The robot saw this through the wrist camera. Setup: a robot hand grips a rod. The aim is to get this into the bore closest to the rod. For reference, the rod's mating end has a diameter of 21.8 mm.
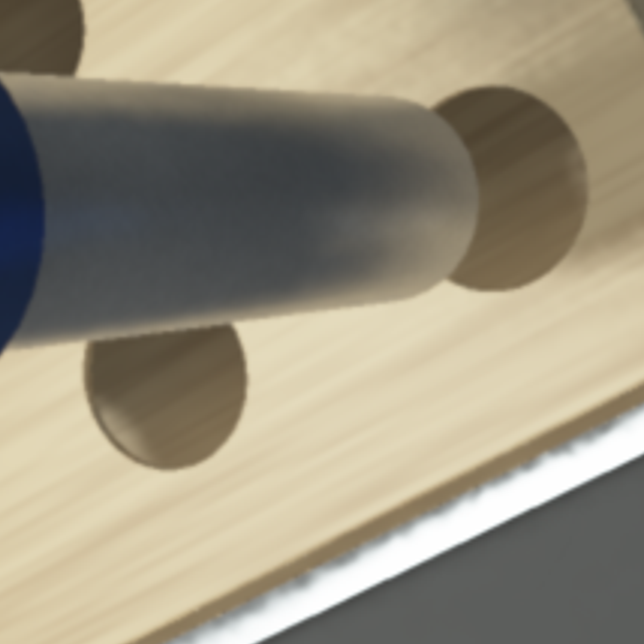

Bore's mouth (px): x=489, y=188
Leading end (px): x=382, y=199
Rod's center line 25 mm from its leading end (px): x=271, y=202
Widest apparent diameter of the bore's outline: 207 px
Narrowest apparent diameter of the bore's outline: 193 px
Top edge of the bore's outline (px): x=485, y=85
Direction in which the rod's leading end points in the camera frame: [0.51, 0.00, 0.86]
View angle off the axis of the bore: 22.2 degrees
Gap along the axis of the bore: 23.7 mm
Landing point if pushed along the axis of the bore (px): x=469, y=196

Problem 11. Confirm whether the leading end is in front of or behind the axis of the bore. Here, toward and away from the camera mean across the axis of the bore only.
Behind

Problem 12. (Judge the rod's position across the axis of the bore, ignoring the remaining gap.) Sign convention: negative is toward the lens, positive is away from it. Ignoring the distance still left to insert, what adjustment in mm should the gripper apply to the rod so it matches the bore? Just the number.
-2.4
